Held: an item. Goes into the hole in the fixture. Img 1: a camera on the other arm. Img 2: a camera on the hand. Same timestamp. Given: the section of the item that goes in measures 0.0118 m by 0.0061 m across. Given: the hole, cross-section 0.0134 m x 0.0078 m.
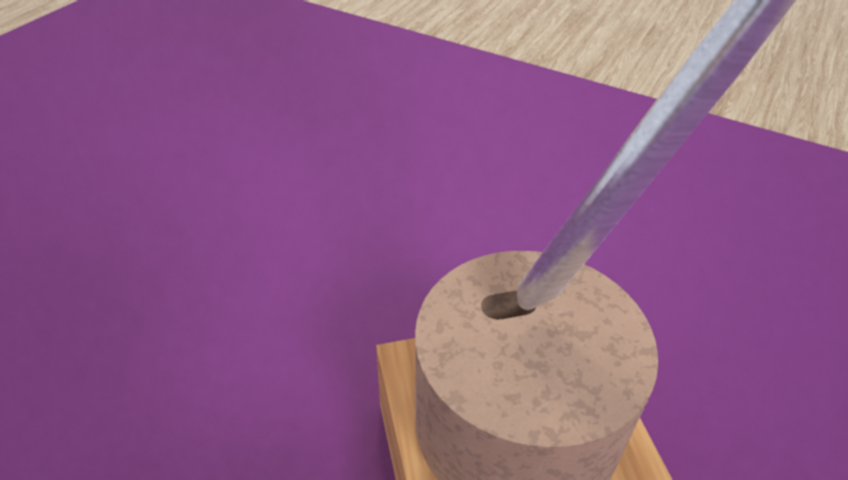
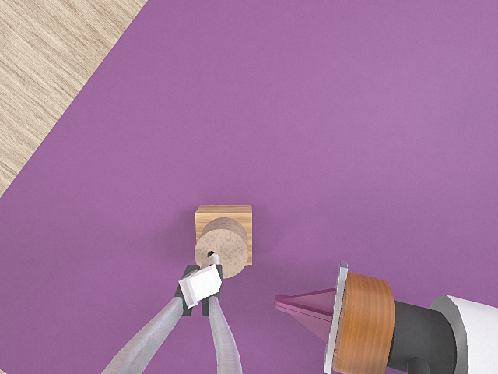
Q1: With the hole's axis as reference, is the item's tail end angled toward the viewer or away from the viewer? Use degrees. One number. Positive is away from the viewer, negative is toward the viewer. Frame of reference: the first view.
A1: 8

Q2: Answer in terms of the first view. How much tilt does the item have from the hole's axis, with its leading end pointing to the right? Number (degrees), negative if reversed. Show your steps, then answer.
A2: Leading end at (529, 301)
50 mm back along its center line: (670, 122)
If it were straight, that would be at (566, 109)
The difference has a component of 109.1 px to the right
At about 6.0 px/mm, that's 109.1 / 6.0 = 18.2 mm
Its tail end leans asin(18.2 / 50) = 21° that way, so its leading end points to the left
=> -21

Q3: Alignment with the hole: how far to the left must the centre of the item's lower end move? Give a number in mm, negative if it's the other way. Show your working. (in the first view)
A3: Leading end at (529, 301), hole at (508, 304)
Gap along the axis ≈ 7.1 mm
Pushed straight in, it lands at (525, 321)
Its miss has a component of 19.2 px to the right
Scale that way ≈ 4.36 px/mm
Offset = 19.2 / 4.36 = 4.4 mm
=> 4.4

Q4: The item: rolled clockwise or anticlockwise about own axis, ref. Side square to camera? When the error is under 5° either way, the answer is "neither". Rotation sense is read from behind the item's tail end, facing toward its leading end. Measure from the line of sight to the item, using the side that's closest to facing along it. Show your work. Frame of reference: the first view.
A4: Across its leading end, its midline runs from (524, 295) to (534, 308)
Square to the camera, that would run from (522, 296) to (535, 306)
So it's rolled about 22° clockwise
=> Clockwise

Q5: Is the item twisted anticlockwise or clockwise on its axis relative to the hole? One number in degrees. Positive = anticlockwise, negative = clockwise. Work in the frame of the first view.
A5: 22

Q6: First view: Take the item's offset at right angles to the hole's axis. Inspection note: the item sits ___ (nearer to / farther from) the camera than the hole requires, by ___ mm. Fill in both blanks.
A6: Nearer to, 4.1 mm

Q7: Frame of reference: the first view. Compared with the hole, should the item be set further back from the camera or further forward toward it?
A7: Further back

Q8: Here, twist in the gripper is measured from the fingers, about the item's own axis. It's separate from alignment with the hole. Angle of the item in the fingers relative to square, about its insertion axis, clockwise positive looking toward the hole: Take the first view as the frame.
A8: -22°

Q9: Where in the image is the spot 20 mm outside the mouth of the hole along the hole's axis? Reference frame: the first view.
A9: (518, 244)

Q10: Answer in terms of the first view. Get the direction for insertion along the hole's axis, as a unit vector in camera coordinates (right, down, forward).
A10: [-0.01, 0.71, 0.70]

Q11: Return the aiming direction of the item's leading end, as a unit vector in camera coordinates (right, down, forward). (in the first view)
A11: [-0.39, 0.69, 0.61]

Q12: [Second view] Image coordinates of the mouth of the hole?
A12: (211, 257)

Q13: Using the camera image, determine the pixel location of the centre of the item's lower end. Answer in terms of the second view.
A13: (216, 258)

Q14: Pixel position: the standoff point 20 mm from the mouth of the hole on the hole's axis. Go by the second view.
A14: (208, 267)

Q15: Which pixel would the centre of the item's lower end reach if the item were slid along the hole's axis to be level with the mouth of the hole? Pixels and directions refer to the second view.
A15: (216, 255)
